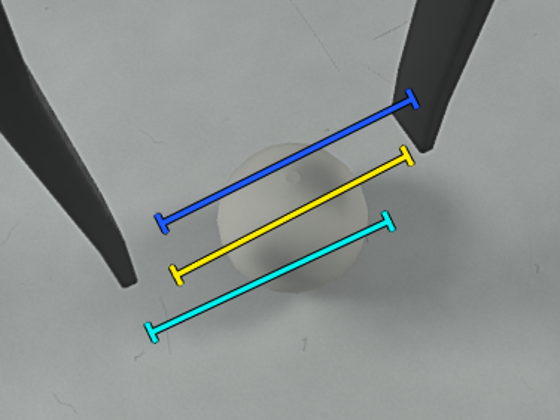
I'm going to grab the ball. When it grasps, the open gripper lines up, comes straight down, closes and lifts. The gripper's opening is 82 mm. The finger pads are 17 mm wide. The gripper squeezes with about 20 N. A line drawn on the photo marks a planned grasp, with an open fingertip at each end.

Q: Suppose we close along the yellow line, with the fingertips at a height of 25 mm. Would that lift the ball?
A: Yes.
